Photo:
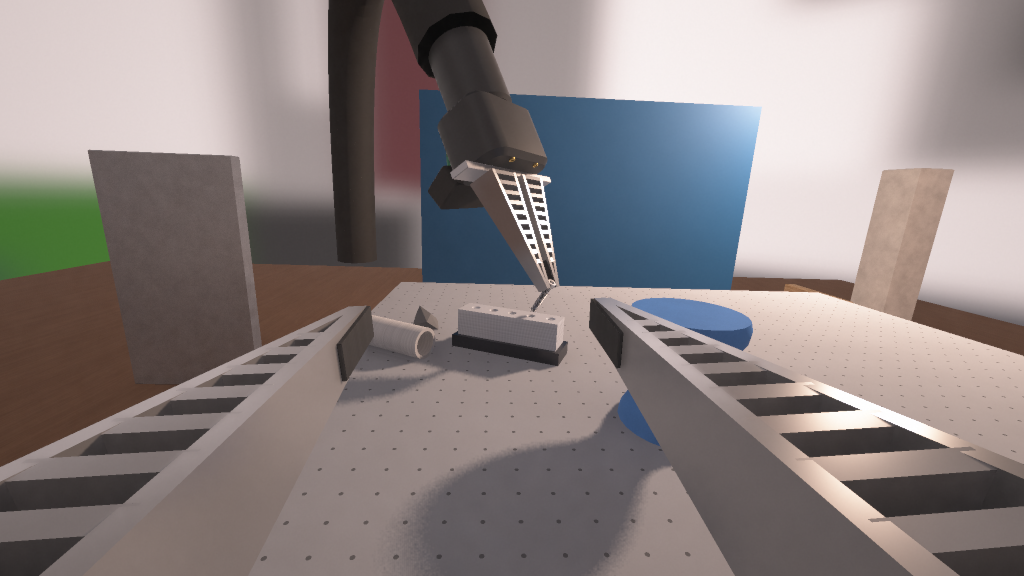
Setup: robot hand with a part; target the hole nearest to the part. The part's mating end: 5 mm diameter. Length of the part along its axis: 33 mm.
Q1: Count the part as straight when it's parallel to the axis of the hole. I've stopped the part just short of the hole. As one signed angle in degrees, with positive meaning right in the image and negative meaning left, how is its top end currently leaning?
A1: 26°
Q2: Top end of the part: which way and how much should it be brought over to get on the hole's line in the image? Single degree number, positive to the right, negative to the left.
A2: -26°
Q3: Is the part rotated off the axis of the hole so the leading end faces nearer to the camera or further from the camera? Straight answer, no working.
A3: Further
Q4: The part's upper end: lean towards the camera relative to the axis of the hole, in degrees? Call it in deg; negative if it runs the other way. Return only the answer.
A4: 22
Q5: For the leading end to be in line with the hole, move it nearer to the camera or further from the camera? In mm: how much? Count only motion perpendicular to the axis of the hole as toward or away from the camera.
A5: Can't tell exactly from this view: probably between 6.0 mm nearer and 6.0 mm further. A closer look or another angle would help.
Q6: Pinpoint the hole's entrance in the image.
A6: (531, 315)
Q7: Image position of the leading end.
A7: (532, 310)
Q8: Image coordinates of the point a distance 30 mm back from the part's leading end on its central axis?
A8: (549, 285)
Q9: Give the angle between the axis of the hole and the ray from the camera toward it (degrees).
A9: 73°
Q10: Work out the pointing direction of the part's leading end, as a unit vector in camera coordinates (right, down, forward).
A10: [-0.44, 0.71, 0.54]
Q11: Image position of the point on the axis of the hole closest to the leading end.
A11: (531, 310)
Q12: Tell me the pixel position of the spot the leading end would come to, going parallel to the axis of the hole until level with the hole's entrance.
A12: (532, 315)
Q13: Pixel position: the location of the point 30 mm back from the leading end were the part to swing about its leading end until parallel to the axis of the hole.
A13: (534, 276)
